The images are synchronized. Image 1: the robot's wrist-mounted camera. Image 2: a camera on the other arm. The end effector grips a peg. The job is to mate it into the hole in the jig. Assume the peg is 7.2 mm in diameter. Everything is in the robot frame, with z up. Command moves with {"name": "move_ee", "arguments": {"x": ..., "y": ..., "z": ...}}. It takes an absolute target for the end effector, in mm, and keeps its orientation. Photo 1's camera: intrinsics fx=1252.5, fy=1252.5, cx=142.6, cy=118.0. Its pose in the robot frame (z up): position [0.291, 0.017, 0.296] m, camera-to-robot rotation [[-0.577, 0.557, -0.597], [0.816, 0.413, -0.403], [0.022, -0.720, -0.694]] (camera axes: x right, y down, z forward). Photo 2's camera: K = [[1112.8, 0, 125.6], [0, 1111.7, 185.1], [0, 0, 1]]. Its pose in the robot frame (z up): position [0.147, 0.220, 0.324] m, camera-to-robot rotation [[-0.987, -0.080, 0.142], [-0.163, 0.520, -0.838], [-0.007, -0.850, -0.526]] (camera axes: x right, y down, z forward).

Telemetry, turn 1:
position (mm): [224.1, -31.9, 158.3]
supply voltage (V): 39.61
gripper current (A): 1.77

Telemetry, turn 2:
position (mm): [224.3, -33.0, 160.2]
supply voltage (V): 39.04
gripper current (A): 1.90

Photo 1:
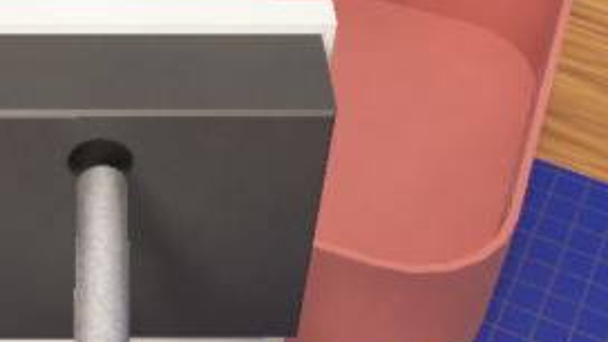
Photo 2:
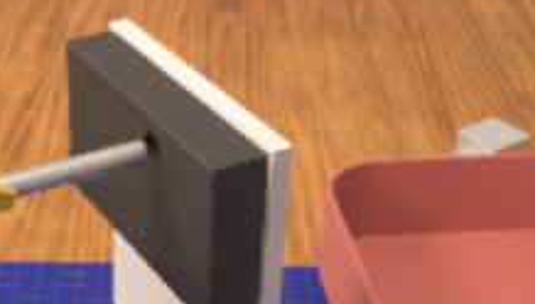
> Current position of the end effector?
[224.3, -33.0, 160.2]
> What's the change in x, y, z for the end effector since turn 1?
[0.2, -1.1, 1.9]
